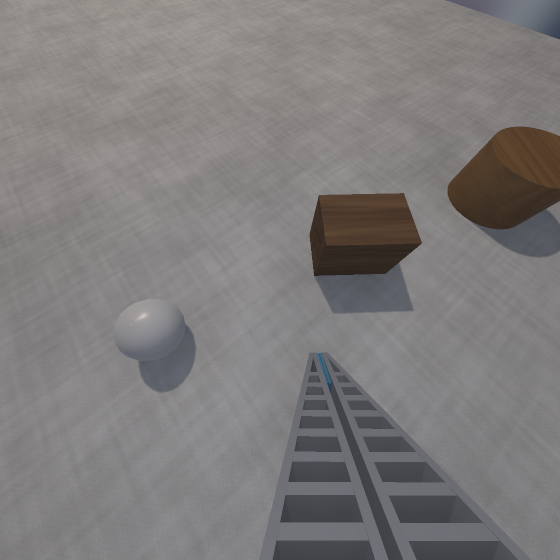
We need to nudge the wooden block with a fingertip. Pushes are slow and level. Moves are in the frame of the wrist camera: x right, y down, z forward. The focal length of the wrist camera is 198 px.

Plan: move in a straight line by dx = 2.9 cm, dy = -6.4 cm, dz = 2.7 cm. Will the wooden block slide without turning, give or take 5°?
Yes

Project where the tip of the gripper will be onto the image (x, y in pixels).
(351, 256)

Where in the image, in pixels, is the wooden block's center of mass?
(355, 237)

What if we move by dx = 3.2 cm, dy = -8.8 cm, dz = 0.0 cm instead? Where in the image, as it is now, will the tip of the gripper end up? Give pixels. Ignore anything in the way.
(373, 209)
